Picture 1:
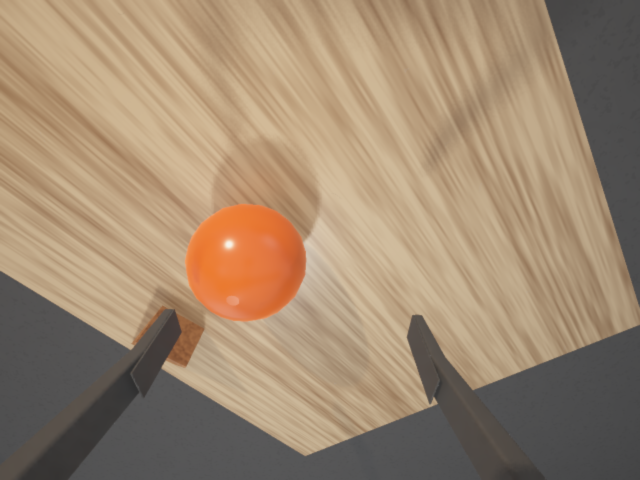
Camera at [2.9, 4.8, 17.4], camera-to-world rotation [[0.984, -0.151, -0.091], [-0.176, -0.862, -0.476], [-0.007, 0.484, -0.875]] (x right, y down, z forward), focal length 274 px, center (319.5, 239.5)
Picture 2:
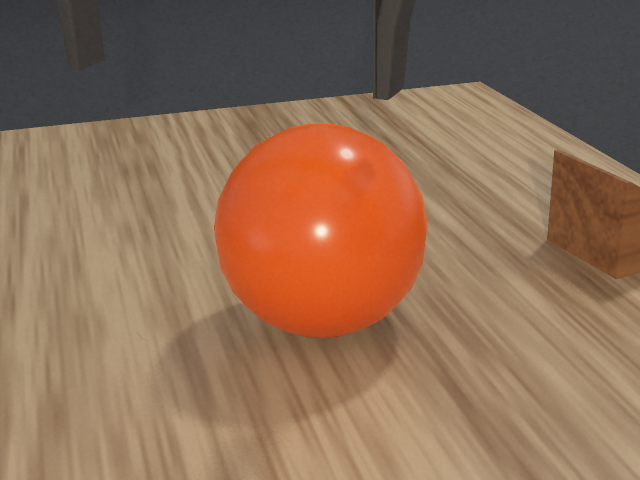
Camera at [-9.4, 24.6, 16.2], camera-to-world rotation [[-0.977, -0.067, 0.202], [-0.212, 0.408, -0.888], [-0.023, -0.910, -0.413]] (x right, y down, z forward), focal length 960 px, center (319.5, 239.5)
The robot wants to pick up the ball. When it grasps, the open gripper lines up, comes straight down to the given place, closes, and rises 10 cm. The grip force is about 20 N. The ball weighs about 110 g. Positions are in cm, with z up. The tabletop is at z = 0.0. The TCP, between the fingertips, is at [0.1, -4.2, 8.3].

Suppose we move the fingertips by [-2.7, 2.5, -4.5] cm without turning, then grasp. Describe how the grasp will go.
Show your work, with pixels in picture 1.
Open fingertips: [152, 236] and [338, 240]
Their height above the table: 3.8 cm
Way in: clear.
The fingers overlap it by 3.0 cm from their tips.
Width at the pads: 6.4 cm
Once gripped, the pads press on it about 20° from head-on.
Weight: about 110 g
Center of mass: [249, 261], 1.8 cm horizontally from the middle of where it's gripped
The pads can hold that.
Answer: It's held firmly, and lifts cleanly.

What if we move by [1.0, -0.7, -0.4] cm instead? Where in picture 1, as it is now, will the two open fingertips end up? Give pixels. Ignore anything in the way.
[209, 322] and [428, 327]

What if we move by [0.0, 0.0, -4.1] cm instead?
[210, 268] and [389, 273]

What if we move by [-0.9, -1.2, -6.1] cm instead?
[214, 267] and [370, 271]

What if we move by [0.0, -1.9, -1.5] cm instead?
[206, 325] and [402, 329]

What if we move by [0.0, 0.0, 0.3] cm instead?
[175, 326] and [411, 331]

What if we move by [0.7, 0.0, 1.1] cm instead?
[182, 337] and [432, 343]

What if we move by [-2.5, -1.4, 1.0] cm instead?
[129, 365] and [359, 370]
